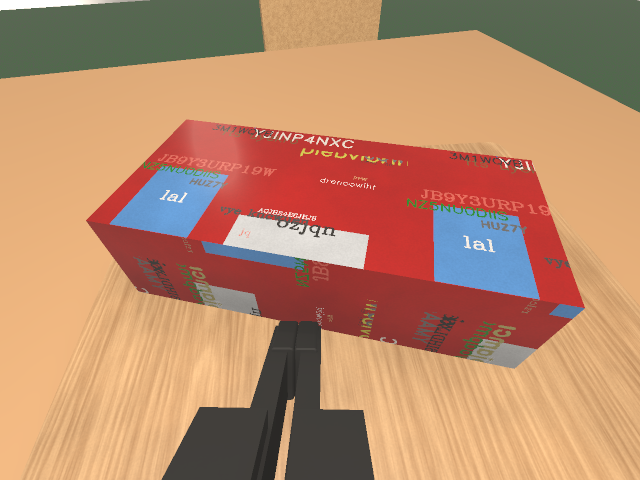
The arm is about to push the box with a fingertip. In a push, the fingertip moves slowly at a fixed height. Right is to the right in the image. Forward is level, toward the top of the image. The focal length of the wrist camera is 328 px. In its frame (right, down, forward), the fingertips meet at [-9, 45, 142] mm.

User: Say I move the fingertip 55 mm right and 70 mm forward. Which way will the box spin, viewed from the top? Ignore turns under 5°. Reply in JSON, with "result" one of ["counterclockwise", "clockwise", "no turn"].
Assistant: {"result": "counterclockwise"}

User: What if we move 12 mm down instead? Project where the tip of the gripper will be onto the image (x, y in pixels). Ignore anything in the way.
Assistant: [300, 354]

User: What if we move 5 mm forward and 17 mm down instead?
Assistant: [300, 349]
